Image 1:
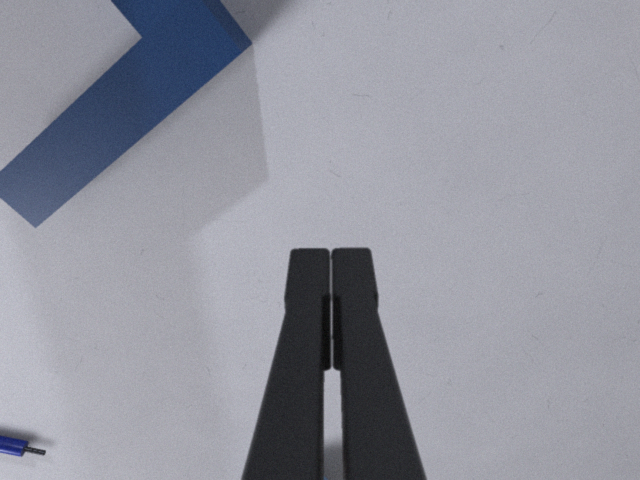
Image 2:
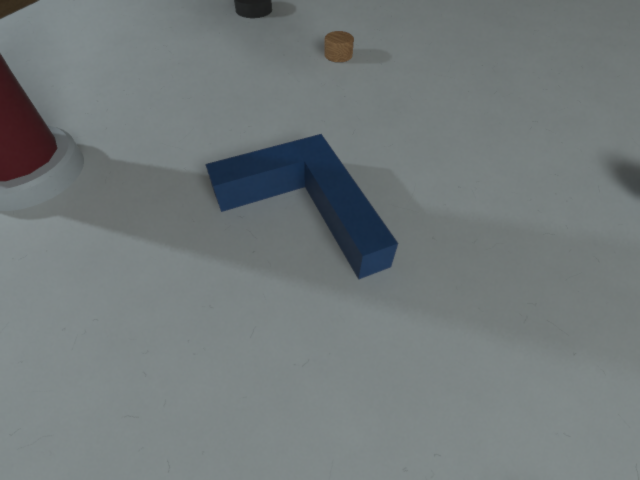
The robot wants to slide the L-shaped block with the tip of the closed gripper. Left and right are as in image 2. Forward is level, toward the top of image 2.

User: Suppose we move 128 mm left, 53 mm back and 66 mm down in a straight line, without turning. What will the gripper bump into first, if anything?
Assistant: Nothing
